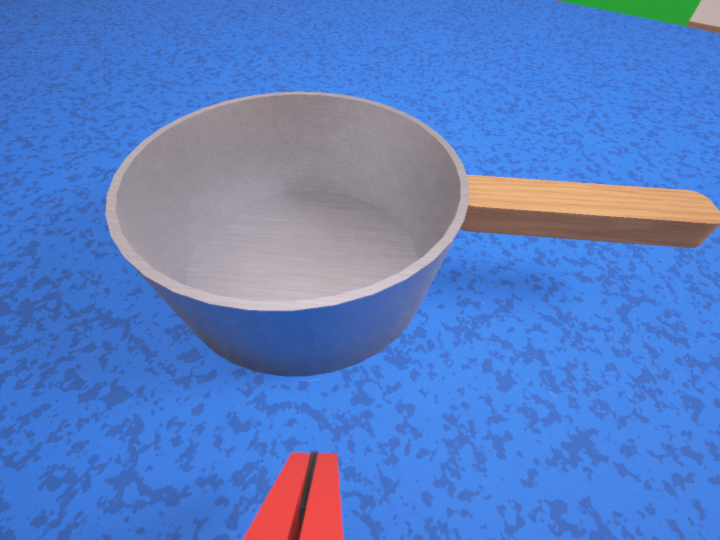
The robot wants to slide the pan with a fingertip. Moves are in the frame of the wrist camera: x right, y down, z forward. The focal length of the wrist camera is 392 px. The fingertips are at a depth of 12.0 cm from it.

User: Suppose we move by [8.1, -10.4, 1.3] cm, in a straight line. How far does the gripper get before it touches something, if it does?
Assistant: All the way

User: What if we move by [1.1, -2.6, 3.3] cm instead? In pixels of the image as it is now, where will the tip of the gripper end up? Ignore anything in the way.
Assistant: [351, 354]

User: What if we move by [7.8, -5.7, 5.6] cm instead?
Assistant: [503, 275]
